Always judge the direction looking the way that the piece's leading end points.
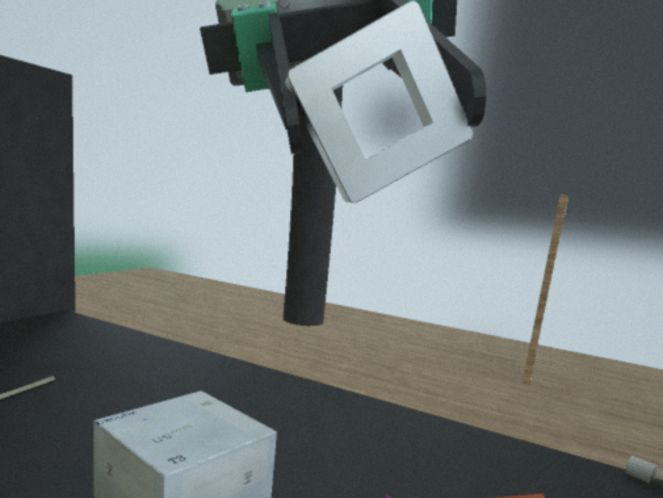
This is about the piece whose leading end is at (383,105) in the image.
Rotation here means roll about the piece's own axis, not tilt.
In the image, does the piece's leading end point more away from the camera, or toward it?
toward
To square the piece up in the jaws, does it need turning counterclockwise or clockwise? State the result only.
counterclockwise
